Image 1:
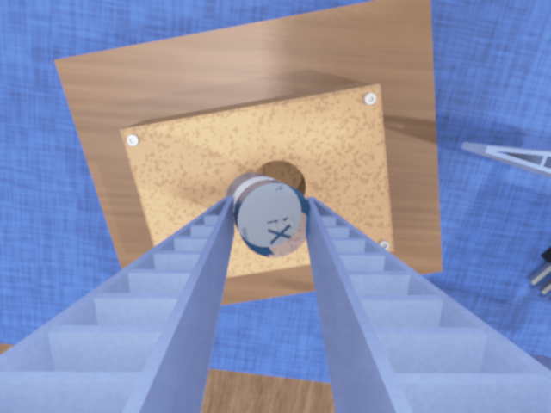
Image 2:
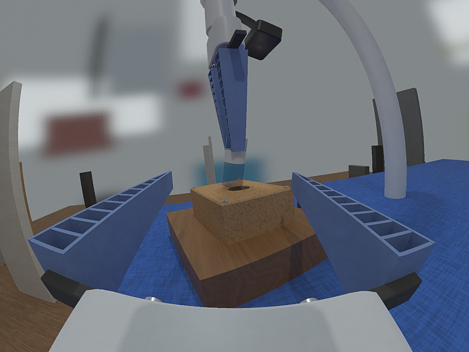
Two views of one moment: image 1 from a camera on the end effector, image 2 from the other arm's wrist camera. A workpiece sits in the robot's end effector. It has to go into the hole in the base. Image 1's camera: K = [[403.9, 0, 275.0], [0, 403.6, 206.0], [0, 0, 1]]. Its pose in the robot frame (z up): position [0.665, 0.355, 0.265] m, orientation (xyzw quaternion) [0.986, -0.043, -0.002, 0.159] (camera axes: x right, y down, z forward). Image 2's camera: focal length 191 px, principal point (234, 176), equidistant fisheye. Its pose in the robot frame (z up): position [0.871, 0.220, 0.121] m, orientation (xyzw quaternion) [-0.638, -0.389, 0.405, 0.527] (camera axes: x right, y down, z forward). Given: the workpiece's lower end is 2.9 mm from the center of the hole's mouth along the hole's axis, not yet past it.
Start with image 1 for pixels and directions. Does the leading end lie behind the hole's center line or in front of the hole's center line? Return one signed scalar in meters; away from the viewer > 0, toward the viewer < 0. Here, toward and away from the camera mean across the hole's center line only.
+0.0053
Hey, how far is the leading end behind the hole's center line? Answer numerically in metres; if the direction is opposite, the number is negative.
+0.0053
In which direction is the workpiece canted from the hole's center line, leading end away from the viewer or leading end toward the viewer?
Away
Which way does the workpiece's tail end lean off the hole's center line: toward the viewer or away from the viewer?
Toward
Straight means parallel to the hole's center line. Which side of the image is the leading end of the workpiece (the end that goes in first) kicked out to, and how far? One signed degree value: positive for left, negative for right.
10°
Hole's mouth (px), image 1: (278, 187)
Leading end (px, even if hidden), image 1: (252, 198)
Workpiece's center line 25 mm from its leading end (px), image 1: (260, 206)
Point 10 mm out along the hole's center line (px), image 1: (278, 193)
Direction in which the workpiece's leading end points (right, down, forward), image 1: [-0.19, -0.14, 0.97]
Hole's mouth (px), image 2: (238, 188)
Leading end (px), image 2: (231, 185)
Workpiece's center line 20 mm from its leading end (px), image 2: (233, 169)
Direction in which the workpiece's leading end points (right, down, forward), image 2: [-0.11, 0.97, 0.24]
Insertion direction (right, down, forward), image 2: [0.11, 0.99, 0.12]
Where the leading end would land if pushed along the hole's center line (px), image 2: (232, 187)
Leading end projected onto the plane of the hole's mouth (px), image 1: (252, 196)
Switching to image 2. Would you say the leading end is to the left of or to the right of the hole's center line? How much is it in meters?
Left, 0.0078 m
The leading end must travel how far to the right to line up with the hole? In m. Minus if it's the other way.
+0.0078
